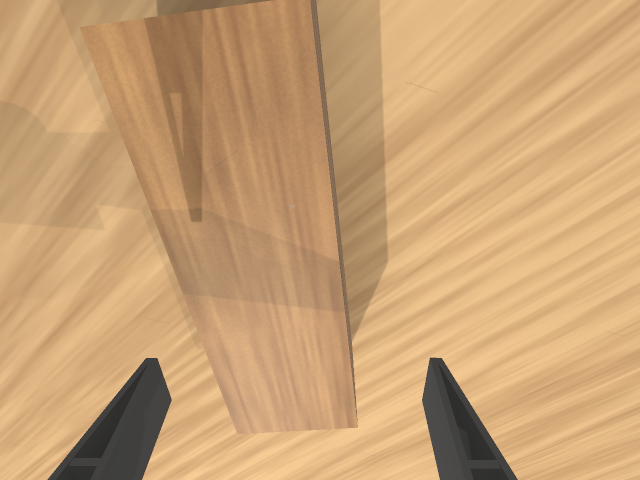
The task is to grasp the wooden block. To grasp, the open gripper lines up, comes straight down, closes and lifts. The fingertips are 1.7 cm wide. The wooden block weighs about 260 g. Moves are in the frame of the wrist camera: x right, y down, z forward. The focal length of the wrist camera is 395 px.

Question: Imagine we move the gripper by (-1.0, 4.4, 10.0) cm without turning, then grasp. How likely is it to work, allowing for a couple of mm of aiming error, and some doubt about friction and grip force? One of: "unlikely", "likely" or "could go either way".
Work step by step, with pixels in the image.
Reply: Open fingertips: (221, 395) and (356, 395)
Their height above the table: 2.0 cm
Way in: clear.
Between the pads: nothing. They close 0.4 cm to the side of it.
Answer: unlikely

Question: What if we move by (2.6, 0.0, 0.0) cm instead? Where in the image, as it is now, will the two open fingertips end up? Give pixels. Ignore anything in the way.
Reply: (258, 379) and (521, 379)

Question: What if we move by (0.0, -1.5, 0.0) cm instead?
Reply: (164, 323) and (425, 322)

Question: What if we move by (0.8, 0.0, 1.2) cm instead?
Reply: (207, 365) and (441, 365)

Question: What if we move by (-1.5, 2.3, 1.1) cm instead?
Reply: (129, 442) and (365, 443)

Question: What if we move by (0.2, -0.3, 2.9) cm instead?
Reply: (204, 341) and (409, 340)

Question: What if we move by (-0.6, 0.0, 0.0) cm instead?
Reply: (141, 379) and (402, 379)

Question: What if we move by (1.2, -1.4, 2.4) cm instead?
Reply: (229, 311) and (443, 310)

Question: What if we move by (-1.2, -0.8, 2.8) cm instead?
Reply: (162, 327) and (368, 327)
